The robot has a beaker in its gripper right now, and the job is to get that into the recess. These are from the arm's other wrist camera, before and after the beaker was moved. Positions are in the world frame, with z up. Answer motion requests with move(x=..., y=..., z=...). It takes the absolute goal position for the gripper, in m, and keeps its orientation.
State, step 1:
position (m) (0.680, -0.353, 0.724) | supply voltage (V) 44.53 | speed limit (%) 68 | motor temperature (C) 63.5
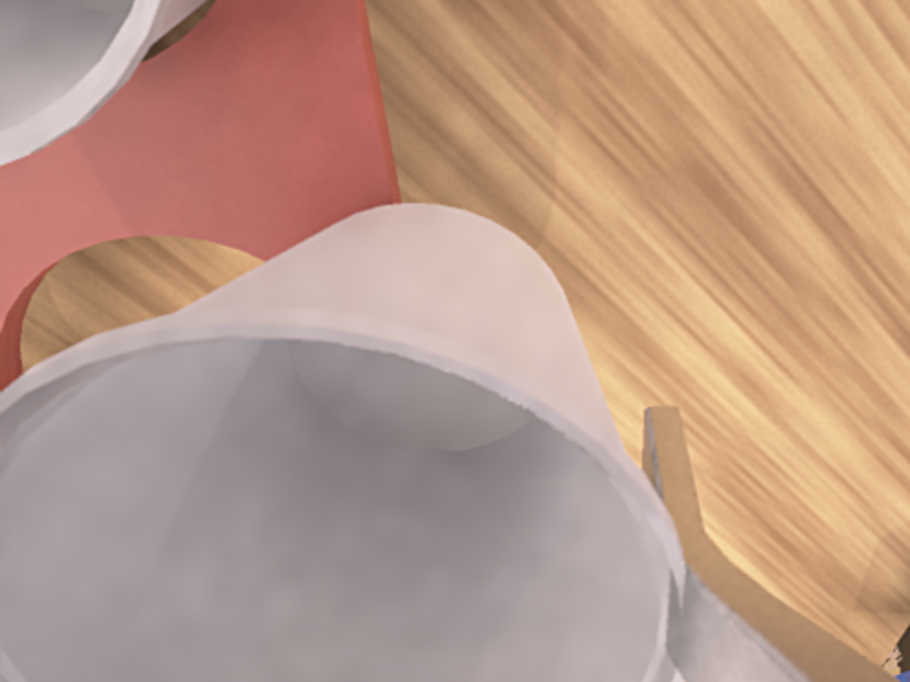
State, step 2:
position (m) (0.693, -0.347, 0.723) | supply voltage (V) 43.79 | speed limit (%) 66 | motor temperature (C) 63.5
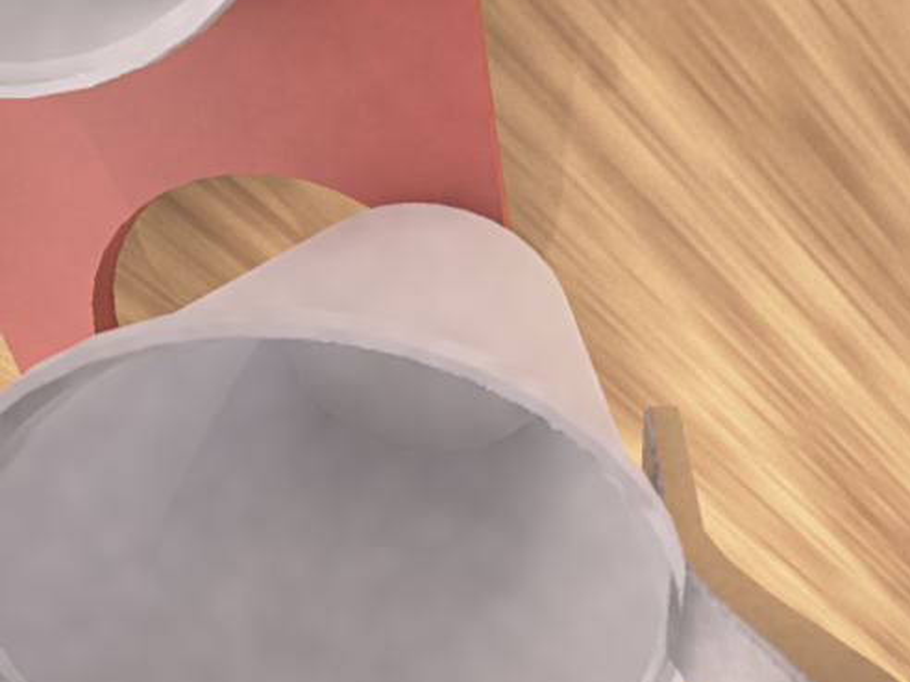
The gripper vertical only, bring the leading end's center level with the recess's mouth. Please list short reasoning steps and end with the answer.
Now at (0.693, -0.347, 0.723)
Move by (0.000, 0.000, -0.001)
x: 0.693 + 0.000 = 0.693
y: -0.347 + 0.000 = -0.347
z: 0.723 - 0.001 = 0.722
Answer: move(x=0.693, y=-0.347, z=0.722)

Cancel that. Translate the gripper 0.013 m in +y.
move(x=0.693, y=-0.334, z=0.723)
